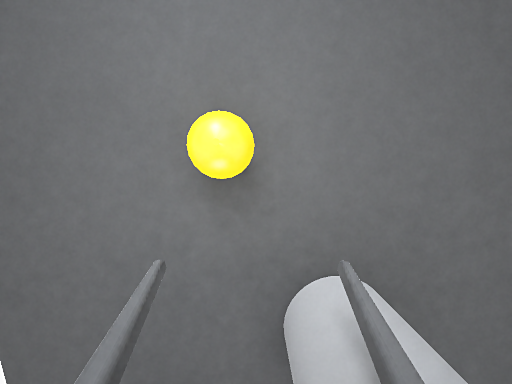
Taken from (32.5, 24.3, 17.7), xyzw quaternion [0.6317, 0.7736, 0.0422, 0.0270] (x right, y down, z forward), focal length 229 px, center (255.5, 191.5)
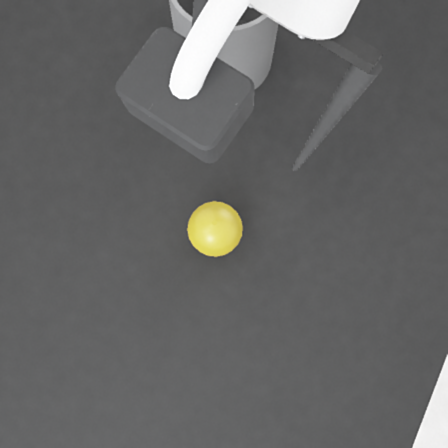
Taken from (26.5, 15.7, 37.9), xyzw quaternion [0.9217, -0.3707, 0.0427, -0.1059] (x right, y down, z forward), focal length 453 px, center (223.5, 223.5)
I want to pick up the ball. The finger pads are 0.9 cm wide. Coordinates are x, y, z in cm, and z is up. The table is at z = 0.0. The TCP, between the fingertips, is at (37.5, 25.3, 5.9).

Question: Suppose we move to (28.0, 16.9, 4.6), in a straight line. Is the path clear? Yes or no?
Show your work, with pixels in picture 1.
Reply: Path of the gripper's tip: (252, 264) to (136, 59)
Height above the table: 5.9 cm to 4.6 cm
Nothing is in the way.
Answer: Yes
